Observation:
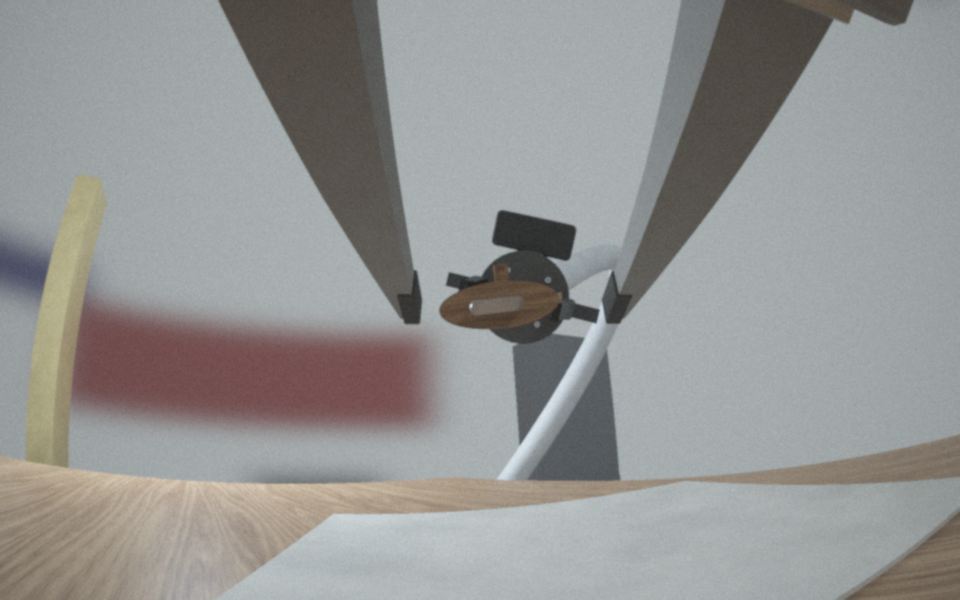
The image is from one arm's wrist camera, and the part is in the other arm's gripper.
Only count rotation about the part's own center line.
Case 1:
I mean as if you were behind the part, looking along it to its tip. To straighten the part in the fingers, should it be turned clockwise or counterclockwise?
counterclockwise

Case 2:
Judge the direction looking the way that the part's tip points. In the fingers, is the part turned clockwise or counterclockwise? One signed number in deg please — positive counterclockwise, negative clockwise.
-20

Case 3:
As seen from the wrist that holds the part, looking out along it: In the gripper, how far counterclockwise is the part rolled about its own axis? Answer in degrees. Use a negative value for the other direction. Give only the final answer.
-20
